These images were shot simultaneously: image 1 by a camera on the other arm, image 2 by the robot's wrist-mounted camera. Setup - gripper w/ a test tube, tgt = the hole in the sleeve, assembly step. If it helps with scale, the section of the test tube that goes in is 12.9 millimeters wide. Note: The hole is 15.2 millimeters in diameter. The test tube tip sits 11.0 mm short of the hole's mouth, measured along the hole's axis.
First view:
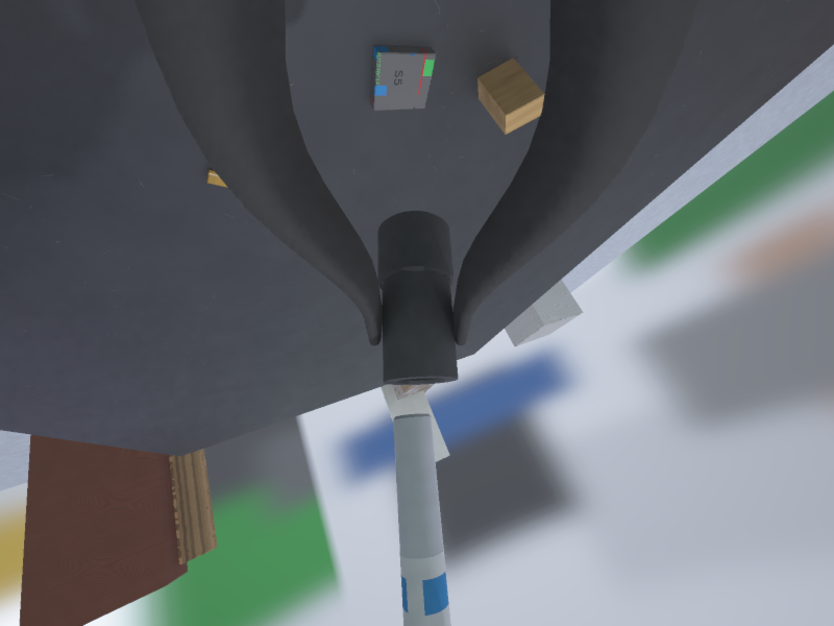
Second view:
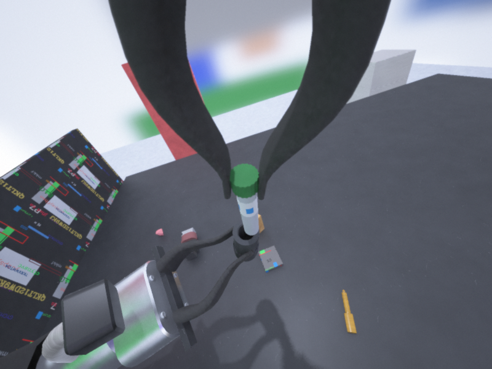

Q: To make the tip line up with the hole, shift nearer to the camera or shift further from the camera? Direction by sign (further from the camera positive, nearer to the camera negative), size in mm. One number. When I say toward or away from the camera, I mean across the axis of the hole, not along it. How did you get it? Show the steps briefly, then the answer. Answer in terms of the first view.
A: The first view: tip at [411, 415], hole at [420, 381]
The second view: tip at [251, 228], hole at [246, 231]
Let g be the gap along the axis, d the offset away from the first view's camera, and s the offset to the right in the first view
s ≈ -3.5 mm
In the first view it looks 11.3 mm out along the axis: 0.99 g + 0.1 d = 11.3
In the second view it looks 4.9 mm across the axis (right is positive): 0.85 d - 0.53 s = 4.9
Solving: g = 11.1 mm, d = 3.6 mm
Answer: -3.6
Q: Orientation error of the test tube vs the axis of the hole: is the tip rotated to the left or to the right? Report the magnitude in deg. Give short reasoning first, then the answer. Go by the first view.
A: Tip at [411, 415]
50 mm back along its center line: [425, 602]
If it were straight, that would be at [418, 596]
The difference has a component of 6.9 px to the right
At about 3.52 px/mm, that's 6.9 / 3.52 = 2.0 mm
Its tail end leans asin(2.0 / 50) = 2° that way, so its tip points to the left
Answer: 2 degrees left
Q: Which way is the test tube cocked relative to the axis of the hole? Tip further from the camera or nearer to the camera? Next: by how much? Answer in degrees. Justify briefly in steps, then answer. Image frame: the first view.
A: If it were straight, the test tube would be seen about 90° from end-on
It's seen about 86° from end-on
Its tail end leans 90 - 86 = 4° nearer to the camera, so its tip points further from the camera
Answer: 4 degrees further
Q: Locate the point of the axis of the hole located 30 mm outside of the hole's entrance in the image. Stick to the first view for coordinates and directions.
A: [425, 479]
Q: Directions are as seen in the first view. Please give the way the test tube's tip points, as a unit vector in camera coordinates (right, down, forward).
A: [-0.08, -0.92, 0.37]
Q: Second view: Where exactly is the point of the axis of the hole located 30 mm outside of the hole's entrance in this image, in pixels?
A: [246, 218]
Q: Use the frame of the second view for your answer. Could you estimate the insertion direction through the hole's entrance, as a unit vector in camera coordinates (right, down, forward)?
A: [0.00, 0.57, 0.82]
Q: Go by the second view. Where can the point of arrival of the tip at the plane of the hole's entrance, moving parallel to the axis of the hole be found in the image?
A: [251, 233]
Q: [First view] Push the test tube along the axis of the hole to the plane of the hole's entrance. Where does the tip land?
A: [410, 382]
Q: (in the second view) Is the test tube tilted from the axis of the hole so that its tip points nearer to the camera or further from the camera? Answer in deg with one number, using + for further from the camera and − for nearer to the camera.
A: 0
